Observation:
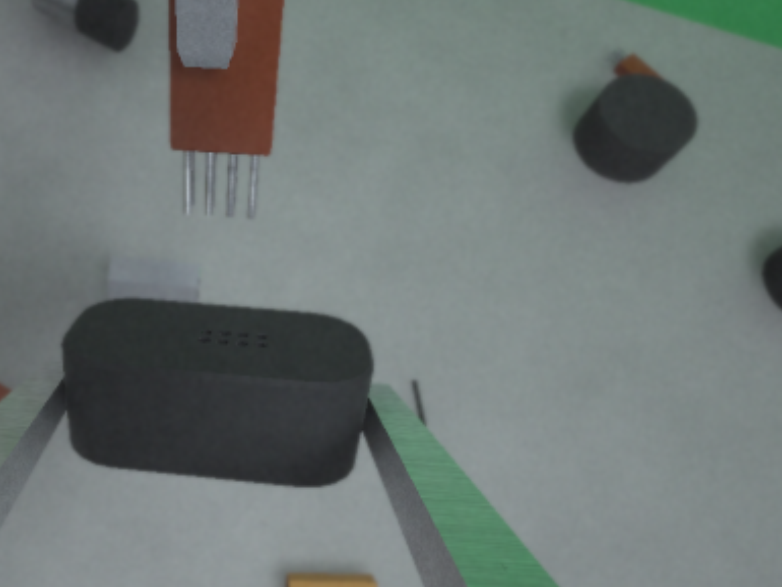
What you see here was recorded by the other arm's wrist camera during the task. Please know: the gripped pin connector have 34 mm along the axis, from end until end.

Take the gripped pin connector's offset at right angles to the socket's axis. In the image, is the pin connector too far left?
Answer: Yes
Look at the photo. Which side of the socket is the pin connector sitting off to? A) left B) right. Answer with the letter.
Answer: A
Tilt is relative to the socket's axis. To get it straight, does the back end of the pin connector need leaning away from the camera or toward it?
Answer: Away from the camera
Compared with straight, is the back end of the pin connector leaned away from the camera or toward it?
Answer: Toward the camera
